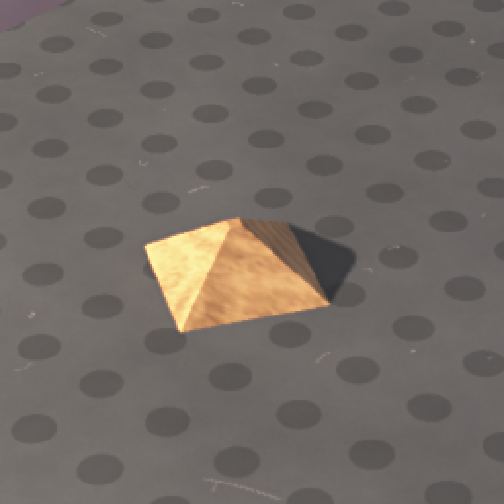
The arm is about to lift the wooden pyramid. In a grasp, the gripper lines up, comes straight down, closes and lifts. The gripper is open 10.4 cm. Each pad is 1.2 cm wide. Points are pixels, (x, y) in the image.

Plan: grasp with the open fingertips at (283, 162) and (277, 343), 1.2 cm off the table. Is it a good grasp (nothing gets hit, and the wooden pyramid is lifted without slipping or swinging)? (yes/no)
no
